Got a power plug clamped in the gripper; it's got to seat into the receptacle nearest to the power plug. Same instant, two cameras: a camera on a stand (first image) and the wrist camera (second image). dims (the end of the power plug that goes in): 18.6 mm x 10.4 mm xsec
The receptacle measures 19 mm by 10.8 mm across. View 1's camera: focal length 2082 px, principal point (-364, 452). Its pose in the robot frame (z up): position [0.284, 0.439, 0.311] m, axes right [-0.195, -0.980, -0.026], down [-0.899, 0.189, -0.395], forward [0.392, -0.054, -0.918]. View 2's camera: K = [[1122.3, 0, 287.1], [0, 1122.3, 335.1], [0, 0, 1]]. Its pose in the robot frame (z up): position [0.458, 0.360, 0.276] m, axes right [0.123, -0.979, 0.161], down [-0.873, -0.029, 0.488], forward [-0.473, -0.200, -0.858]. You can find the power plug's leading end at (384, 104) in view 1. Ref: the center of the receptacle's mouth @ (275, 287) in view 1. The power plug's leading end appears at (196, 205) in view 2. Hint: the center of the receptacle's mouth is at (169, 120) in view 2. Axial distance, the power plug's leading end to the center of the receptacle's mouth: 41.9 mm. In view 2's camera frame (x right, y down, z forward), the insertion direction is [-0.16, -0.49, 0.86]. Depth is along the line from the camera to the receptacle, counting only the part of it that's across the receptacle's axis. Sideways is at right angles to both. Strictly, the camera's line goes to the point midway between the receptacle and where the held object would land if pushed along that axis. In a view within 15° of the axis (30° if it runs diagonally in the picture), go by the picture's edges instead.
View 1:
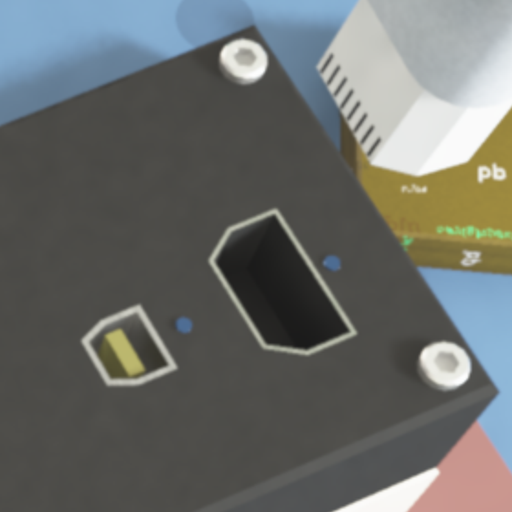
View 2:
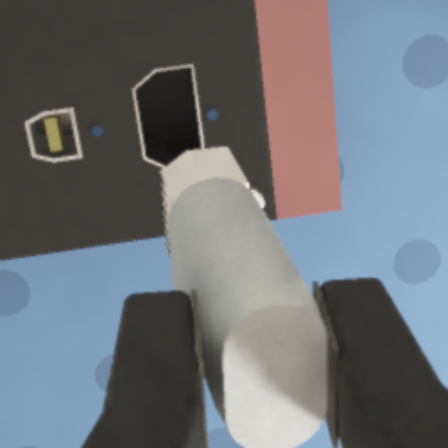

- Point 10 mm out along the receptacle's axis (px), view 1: (296, 249)
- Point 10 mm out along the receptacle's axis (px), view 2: (173, 138)
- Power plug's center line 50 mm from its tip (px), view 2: (273, 373)
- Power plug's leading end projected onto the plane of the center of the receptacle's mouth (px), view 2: (176, 119)
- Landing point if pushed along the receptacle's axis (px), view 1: (285, 283)
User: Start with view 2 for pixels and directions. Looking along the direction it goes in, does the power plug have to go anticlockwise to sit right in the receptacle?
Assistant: Yes
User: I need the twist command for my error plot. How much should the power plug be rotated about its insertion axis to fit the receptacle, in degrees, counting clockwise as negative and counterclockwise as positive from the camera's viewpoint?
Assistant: 4°
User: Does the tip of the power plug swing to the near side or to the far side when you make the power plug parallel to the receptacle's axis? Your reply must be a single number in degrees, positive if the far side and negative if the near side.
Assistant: 2
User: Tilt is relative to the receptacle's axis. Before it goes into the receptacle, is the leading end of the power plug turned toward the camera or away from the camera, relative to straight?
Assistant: toward
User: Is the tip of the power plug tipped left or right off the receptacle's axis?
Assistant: Left
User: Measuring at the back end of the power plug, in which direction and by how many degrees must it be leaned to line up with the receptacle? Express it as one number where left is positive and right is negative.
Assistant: +5°
